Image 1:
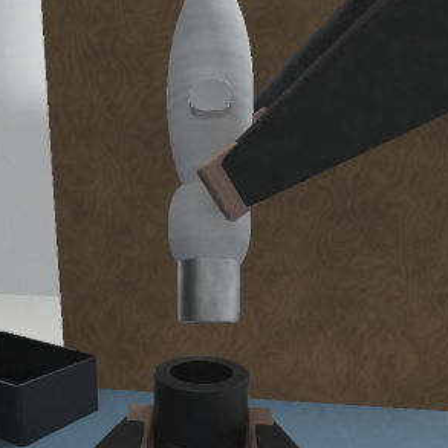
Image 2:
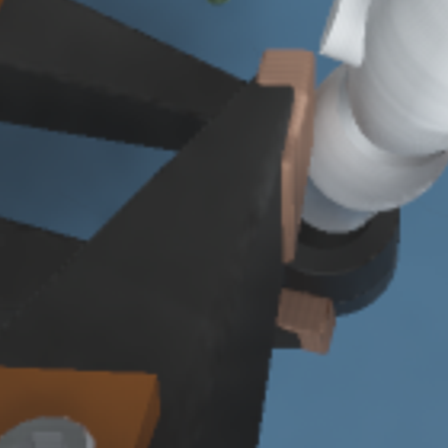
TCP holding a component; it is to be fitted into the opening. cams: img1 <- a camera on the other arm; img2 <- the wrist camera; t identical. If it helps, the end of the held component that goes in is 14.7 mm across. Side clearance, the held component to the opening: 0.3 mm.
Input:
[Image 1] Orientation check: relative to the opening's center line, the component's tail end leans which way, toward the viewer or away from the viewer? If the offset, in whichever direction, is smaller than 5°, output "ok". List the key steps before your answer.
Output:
If it were straight, the component would be seen about 74° from end-on
It's seen about 92° from end-on
Its tail end leans 92 - 74 = 18° away from the viewer, so its tip points toward the viewer
So: away

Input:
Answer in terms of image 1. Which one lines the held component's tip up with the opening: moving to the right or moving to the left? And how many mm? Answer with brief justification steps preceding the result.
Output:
Tip at [208, 322], opening at [201, 371]
Gap along the axis ≈ 12.0 mm
Pushed straight in, it lands at [207, 369]
Its miss has a component of 5.8 px to the right
Scale that way ≈ 4.08 px/mm
Offset = 5.8 / 4.08 = 1.4 mm
So: left, 1.4 mm

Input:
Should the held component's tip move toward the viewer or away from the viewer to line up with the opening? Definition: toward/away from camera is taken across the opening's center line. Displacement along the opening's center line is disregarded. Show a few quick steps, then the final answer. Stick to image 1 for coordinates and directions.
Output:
Image 1: tip at [208, 322], opening at [201, 371]
Image 2: tip at [332, 185], opening at [326, 202]
Let g be the gap along the axis, d the offset away from image 1's camera, and s the offset to the right in image 1
s ≈ 1.4 mm
In image 1 it looks 11.9 mm out along the axis: 0.93 g + 0.36 d = 11.9
In image 2 it looks 1.2 mm across the axis (right is positive): 0.93 d - 0.38 s = 1.2
Solving: g = 12.1 mm, d = 1.9 mm
So: toward

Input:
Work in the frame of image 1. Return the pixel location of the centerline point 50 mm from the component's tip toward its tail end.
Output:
[209, 108]

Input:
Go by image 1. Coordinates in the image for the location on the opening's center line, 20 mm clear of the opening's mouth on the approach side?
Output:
[203, 290]

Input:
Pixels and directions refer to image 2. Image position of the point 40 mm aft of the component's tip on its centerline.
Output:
[421, 79]

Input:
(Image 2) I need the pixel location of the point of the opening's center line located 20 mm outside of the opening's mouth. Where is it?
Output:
[320, 152]

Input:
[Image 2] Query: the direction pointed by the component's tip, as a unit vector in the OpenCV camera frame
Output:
[-0.28, 0.43, 0.86]

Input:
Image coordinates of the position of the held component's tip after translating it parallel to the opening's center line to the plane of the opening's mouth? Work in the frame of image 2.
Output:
[335, 213]
